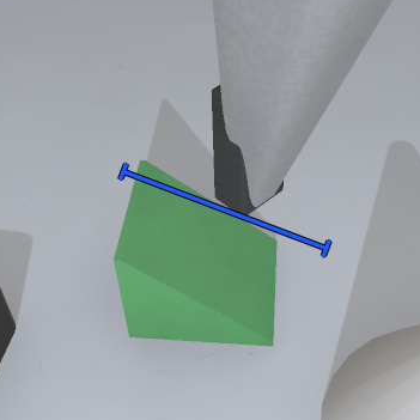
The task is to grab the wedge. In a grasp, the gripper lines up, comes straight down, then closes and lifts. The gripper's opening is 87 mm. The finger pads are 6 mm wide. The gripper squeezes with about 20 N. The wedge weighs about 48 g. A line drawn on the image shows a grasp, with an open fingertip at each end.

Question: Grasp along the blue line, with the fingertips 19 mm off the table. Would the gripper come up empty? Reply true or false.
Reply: true
